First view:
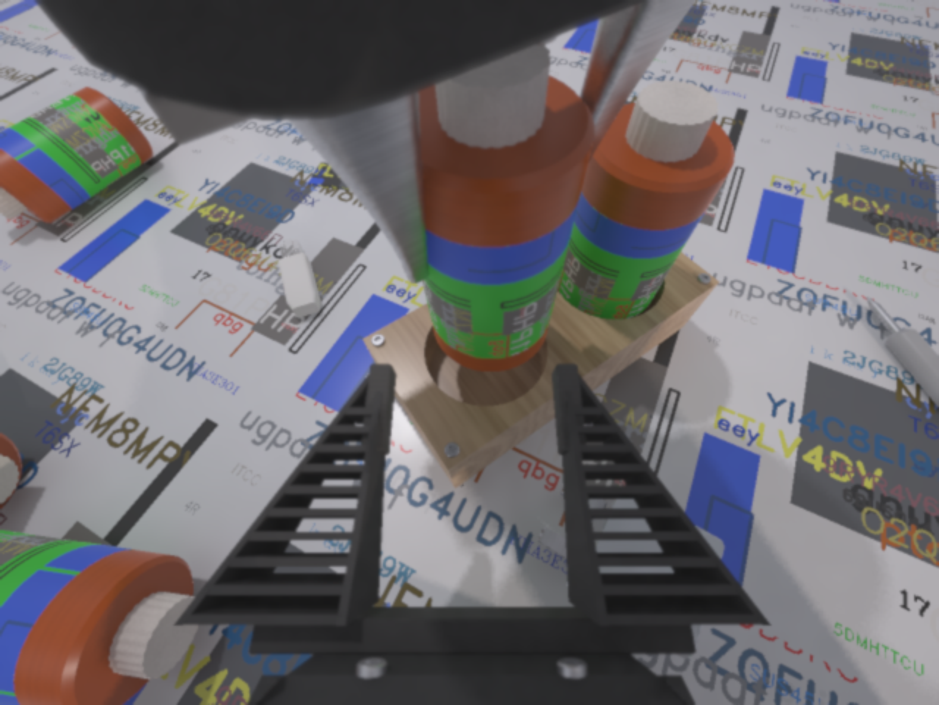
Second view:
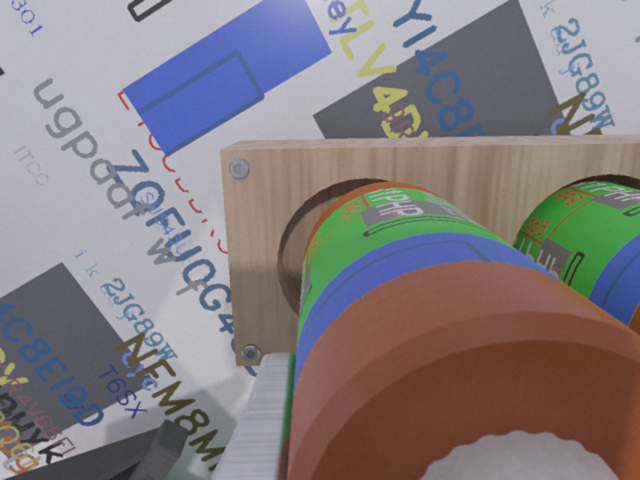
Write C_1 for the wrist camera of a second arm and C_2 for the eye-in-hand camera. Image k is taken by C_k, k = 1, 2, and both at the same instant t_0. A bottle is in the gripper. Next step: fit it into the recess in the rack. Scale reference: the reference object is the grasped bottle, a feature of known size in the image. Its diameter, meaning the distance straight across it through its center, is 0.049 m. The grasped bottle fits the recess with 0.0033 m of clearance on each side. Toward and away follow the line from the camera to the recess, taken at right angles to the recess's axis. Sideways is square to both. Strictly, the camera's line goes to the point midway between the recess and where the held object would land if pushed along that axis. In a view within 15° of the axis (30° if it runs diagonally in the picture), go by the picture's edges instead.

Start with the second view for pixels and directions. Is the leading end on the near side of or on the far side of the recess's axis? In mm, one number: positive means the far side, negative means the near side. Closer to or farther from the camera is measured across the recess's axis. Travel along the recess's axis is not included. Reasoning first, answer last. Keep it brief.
The second view: leading end at (386, 263), recess at (364, 265)
The first view: leading end at (490, 323), recess at (485, 348)
Let g be the gap along the axis, d the offset away from the second view's camera, and s the offset to the right in the second view
s ≈ 6.5 mm
In the second view it looks 1.6 mm out along the axis: 0.35 g + 0.93 d - 0.06 s = 1.6
In the first view it looks 10.8 mm out along the axis: 0.5 g - 0.48 d + 0.72 s = 10.8
Solving: g = 10.5 mm, d = -1.8 mm
Final answer: -1.8
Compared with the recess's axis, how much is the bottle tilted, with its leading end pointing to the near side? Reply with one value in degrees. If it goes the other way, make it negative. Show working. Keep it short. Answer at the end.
If it were straight, the bottle would be seen about 21° from end-on
It's seen about 21° from end-on
Its back end leans 21 - 21 = 0°
Final answer: 0
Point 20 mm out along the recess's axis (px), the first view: (485, 323)
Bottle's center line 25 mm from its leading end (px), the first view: (490, 286)
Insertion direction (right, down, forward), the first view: [0.02, 0.46, 0.89]
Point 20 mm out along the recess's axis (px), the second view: (372, 289)
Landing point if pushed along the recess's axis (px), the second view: (381, 252)
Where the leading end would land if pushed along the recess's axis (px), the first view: (490, 336)
